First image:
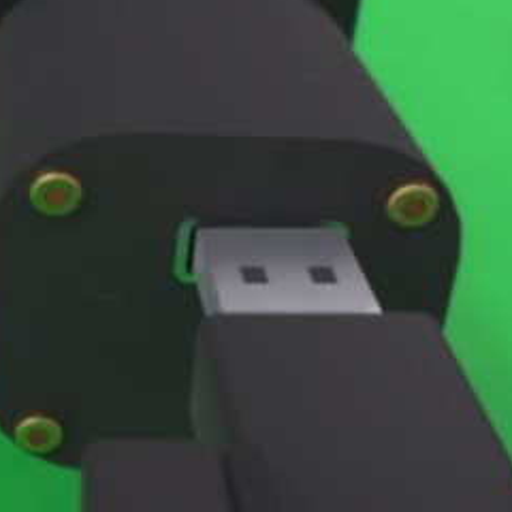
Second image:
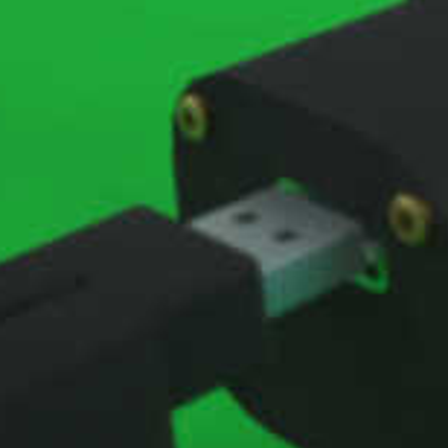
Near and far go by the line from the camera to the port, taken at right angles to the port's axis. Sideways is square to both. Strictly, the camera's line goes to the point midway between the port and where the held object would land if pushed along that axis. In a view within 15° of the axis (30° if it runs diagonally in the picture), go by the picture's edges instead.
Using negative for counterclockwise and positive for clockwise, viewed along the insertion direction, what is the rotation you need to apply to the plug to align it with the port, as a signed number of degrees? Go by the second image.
+2°
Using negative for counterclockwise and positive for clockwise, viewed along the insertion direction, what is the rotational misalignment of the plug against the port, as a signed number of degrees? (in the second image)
-2°
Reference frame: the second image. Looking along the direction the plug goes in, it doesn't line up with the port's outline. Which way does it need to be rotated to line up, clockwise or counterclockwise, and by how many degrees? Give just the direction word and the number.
clockwise 2
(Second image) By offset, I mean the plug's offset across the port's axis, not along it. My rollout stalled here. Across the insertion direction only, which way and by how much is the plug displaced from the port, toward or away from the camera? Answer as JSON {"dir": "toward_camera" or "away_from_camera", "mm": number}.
{"dir": "toward_camera", "mm": 0.7}
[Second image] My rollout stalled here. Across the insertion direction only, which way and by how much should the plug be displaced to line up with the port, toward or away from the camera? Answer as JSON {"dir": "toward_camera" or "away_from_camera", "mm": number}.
{"dir": "away_from_camera", "mm": 0.7}
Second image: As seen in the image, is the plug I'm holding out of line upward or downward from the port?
upward
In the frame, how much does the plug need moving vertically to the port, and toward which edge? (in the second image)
0.9 mm, toward the bottom edge
